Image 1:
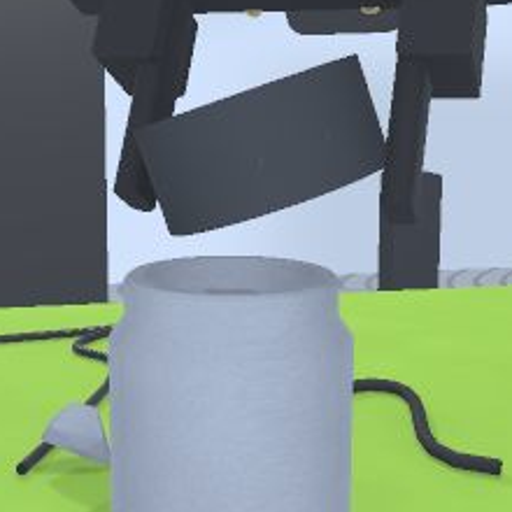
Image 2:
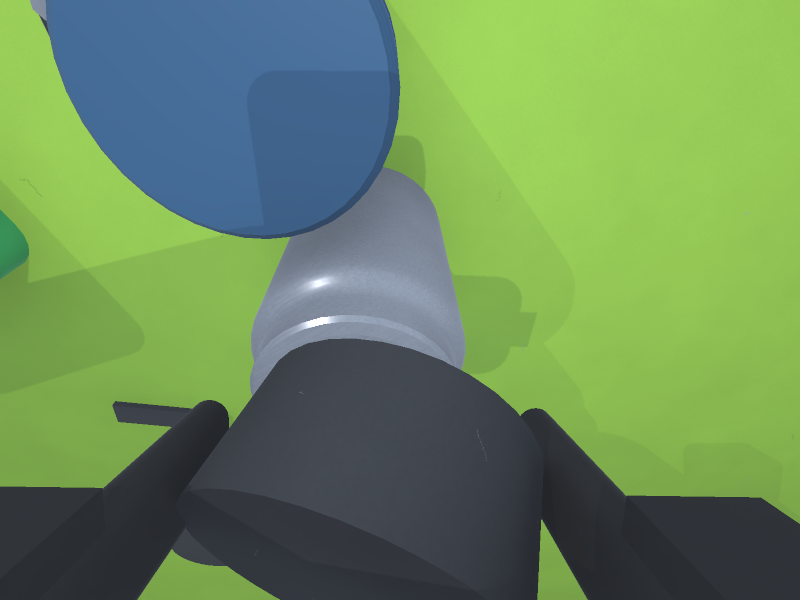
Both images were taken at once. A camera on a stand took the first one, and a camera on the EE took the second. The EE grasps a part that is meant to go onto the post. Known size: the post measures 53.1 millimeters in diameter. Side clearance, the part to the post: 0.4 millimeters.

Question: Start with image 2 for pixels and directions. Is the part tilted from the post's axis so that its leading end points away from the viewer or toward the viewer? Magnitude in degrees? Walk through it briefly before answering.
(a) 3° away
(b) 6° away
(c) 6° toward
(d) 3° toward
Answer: If it were straight, the part would be seen about 55° from end-on
It's seen about 61° from end-on
Its back end leans 61 - 55 = 6° away from the viewer, so its leading end points toward the viewer
Answer: c
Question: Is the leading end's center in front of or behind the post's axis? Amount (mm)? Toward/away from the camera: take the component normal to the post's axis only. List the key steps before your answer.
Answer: Image 2: leading end at (395,441), post at (355,399)
Image 1: leading end at (279,197), post at (231,273)
Let g be the gap along the axis, d the offset away from image 2's camera, and s the offset to the right in image 2
s ≈ 9.4 mm
In image 2 it looks 7.8 mm out along the axis: 0.76 g + 0.64 d - 0.04 s = 7.8
In image 1 it looks 19.1 mm out along the axis: 0.98 g - 0.18 d - 0.07 s = 19.1
Solving: g = 18.5 mm, d = -9.2 mm
Answer: 9.2 mm in front
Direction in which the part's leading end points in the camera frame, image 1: [0.33, 0.94, 0.11]
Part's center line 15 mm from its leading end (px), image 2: (368,513)
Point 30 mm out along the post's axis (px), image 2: (344,520)
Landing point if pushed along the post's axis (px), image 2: (394,375)
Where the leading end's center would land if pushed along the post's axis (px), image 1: (278,269)
